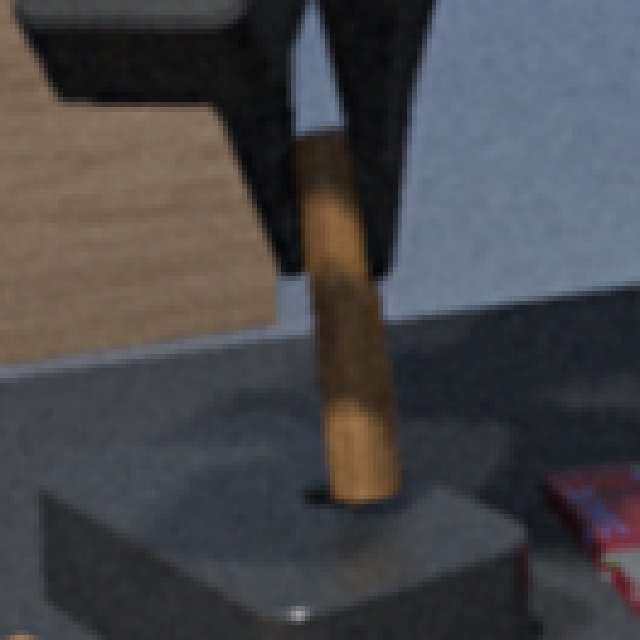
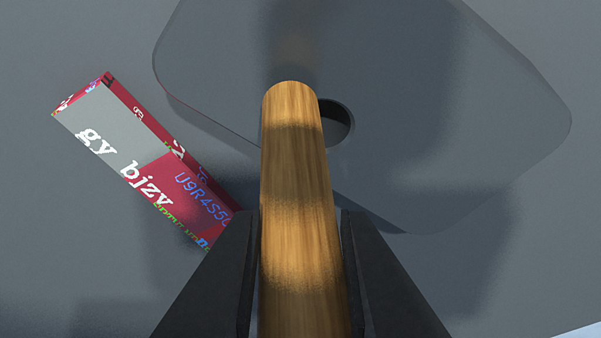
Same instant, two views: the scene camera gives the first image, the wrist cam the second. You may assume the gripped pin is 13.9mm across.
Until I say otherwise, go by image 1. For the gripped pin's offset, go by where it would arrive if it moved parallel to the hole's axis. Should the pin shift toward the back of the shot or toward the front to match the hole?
Toward the back

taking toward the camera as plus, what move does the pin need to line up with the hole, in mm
-12.0 mm

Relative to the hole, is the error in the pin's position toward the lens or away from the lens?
Toward the lens

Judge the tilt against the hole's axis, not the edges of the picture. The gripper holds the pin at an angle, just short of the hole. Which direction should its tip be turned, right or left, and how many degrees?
Left, 3.5 degrees

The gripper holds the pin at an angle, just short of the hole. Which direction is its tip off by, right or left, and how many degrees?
Right, 3.5 degrees

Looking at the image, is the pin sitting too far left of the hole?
No
